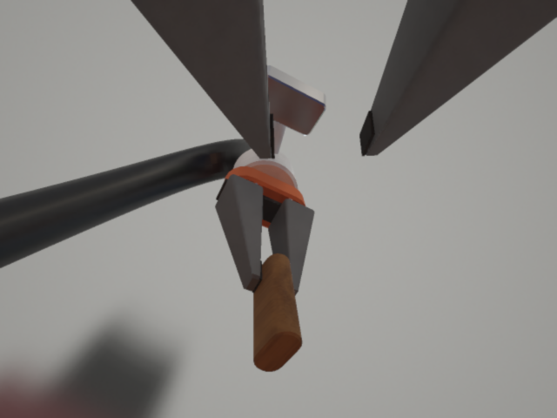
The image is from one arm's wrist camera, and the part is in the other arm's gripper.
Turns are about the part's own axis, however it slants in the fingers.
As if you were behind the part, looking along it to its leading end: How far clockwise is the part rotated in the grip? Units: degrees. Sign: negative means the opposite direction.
-7
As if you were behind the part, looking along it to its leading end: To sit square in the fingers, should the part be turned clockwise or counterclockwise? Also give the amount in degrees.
clockwise, 7°
